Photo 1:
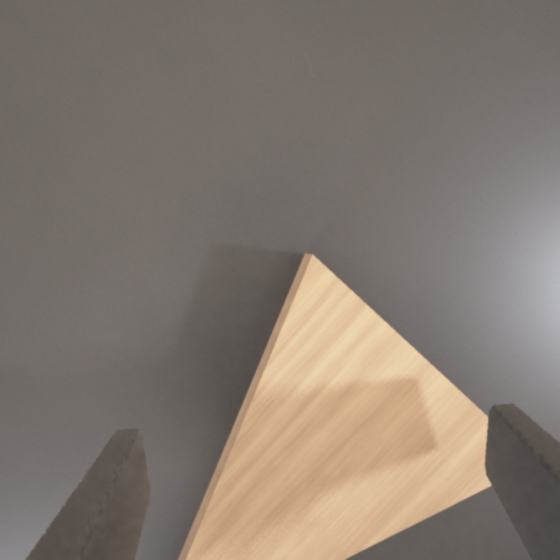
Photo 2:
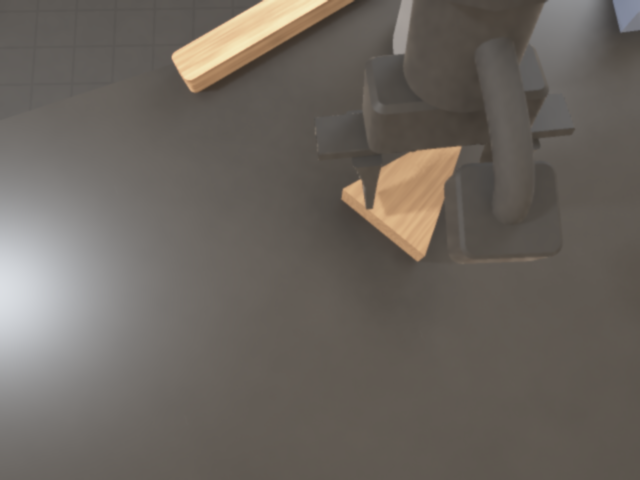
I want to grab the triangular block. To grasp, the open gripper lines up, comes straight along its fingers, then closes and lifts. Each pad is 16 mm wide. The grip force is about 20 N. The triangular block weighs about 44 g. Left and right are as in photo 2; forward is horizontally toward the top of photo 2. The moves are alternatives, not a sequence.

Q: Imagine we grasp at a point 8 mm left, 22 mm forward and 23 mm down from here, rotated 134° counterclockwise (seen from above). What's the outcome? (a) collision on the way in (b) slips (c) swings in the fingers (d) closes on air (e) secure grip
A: a

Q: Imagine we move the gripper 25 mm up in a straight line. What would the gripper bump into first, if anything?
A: Nothing

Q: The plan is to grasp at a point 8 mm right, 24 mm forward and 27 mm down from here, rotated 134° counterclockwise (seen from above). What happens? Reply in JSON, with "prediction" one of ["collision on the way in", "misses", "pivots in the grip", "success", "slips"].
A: {"prediction": "success"}

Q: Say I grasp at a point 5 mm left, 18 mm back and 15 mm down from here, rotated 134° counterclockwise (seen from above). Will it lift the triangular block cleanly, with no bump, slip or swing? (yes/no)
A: no

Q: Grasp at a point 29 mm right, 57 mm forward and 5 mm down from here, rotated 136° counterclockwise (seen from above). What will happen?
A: The fingers miss it, and close on air.

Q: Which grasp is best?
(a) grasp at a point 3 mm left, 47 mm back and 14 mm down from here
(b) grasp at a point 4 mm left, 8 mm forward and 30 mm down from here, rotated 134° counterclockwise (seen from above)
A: (b)
